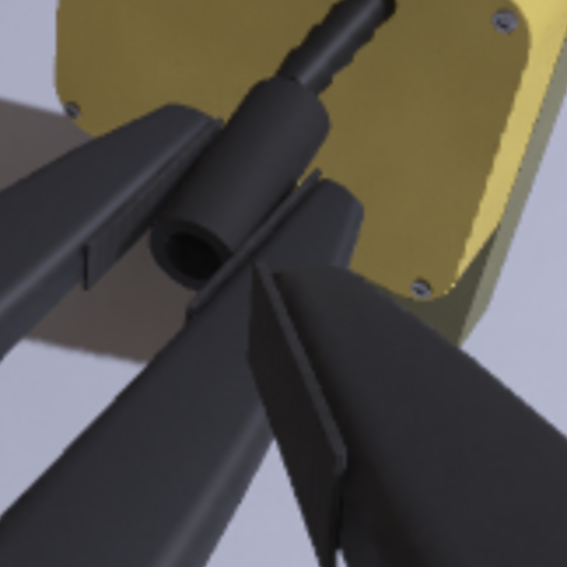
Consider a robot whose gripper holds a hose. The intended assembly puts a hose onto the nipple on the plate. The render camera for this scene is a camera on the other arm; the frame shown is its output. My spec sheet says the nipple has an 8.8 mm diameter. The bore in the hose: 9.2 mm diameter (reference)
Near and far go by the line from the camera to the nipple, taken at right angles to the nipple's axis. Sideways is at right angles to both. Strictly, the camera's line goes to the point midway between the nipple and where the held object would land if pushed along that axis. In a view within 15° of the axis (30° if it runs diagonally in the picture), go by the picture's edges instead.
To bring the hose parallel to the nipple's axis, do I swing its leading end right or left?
Right
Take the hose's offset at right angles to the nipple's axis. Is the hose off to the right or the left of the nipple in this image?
The right
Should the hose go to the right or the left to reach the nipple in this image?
The left
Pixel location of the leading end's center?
(288, 113)
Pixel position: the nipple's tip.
(288, 91)
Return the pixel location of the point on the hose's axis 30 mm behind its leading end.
(206, 235)
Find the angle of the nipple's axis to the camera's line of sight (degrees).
47°
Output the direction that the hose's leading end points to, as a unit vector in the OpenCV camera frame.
[0.50, -0.64, 0.59]
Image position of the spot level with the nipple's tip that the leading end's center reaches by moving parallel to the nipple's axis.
(305, 94)
